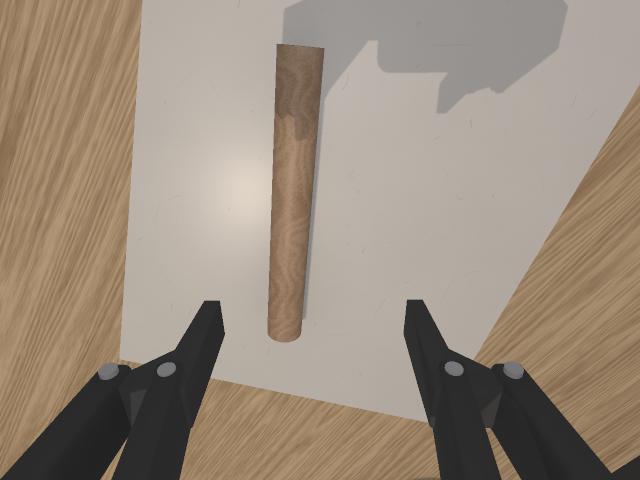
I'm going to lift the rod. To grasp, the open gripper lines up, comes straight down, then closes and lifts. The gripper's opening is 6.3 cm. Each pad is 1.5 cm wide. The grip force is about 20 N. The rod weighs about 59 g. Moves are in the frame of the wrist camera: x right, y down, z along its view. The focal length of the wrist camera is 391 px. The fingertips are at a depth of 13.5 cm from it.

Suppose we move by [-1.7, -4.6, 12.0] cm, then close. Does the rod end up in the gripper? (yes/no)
yes

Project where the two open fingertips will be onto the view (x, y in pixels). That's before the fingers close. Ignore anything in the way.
[242, 210] and [338, 210]

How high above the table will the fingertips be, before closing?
0.9 cm
